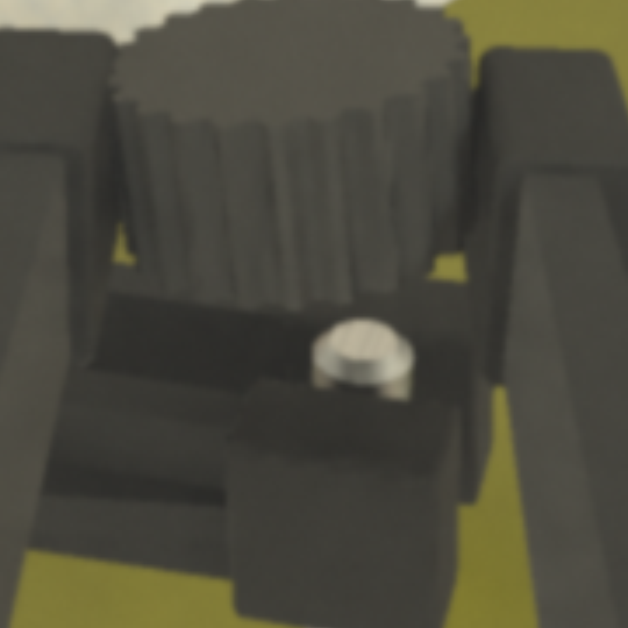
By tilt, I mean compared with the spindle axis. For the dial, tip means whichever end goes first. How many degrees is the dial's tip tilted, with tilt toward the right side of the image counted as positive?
7°
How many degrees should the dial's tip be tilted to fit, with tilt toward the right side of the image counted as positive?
-7°
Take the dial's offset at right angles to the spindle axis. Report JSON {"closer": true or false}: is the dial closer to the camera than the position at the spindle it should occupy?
{"closer": true}
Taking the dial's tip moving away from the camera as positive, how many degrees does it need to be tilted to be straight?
4°
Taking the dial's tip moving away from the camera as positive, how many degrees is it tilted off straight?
-4°
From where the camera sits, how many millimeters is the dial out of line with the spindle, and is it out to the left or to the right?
5.4 mm, to the left
